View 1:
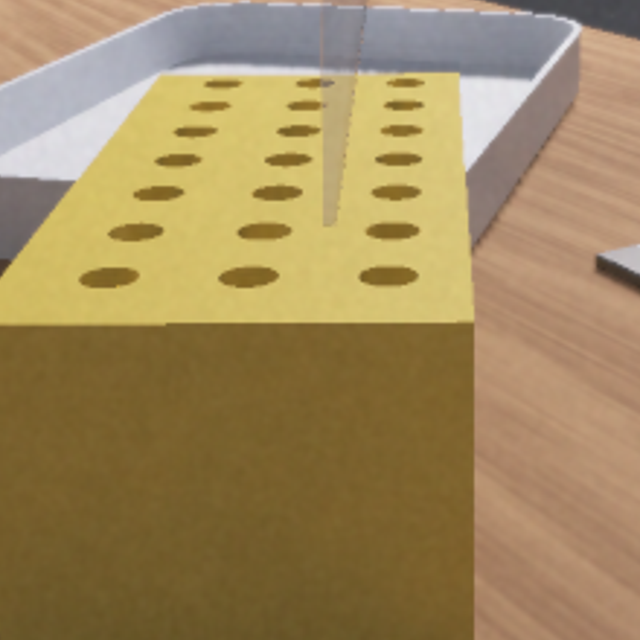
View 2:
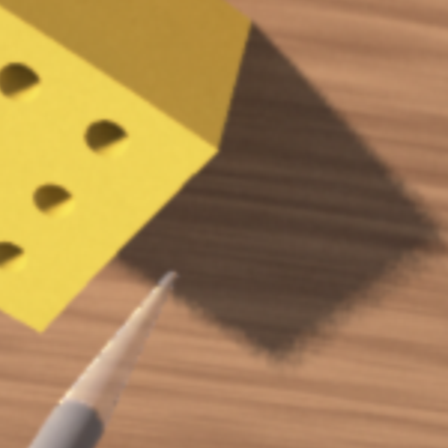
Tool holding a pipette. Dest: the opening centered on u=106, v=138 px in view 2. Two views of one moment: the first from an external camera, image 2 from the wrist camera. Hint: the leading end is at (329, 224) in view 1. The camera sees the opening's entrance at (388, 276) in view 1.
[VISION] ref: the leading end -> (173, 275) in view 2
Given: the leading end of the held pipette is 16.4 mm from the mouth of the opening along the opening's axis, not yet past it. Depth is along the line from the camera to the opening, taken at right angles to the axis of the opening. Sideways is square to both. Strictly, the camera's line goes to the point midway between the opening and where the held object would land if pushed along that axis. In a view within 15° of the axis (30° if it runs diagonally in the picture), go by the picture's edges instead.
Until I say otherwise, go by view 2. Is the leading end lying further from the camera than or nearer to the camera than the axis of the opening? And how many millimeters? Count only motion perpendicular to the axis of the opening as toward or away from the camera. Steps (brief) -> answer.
View 2: leading end at (173, 275), opening at (106, 138)
View 1: leading end at (329, 224), opening at (388, 276)
Let g be the gap along the axis, d the offset away from view 2's camera, and s the offset to the right in view 2
s ≈ 20.6 mm
In view 2 it looks 20.6 mm out along the axis: 0.61 g + 0.79 d - 0.07 s = 20.6
In view 1 it looks 6.8 mm out along the axis: 0.94 g - 0.11 d - 0.33 s = 6.8
Solving: g = 16.3 mm, d = 15.3 mm
Answer: further, 15.3 mm

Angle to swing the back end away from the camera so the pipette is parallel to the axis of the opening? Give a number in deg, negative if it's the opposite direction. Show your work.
If it were straight, the pipette would be seen about 44° from end-on
It's seen about 35° from end-on
Its back end leans 44 - 35 = 9° nearer to the camera, so its leading end points further from the camera
Answer: 9

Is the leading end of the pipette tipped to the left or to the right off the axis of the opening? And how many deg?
right, 12°

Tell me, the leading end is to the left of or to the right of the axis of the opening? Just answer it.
right
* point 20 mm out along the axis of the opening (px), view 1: (386, 147)
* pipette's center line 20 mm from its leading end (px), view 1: (339, 71)
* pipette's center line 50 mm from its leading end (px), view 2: (74, 428)
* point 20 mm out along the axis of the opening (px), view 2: (82, 201)
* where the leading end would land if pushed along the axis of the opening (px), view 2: (186, 222)
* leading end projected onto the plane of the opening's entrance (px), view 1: (332, 341)
